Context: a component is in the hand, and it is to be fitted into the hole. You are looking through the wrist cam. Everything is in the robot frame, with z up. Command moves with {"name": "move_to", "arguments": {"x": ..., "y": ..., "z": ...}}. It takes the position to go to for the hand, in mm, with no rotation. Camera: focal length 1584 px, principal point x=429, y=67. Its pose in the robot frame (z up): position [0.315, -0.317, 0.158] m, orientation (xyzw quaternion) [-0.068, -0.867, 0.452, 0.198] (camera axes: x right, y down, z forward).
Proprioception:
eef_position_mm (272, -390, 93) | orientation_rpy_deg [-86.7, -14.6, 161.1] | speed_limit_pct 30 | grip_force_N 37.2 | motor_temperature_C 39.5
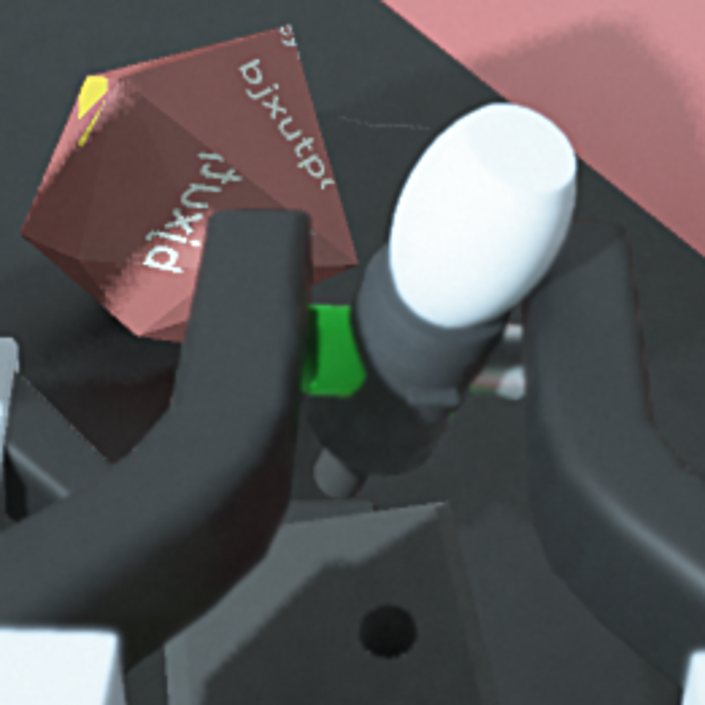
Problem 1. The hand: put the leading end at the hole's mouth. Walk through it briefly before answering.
Now at (272, -390, 93)
Move by (-4, 7, -9)
x: 272 - 4 = 268
y: -390 + 7 = -383
z: 93 - 9 = 84
Answer: {"name": "move_to", "arguments": {"x": 268, "y": -383, "z": 84}}
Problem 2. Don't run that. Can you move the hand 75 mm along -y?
{"name": "move_to", "arguments": {"x": 272, "y": -465, "z": 93}}
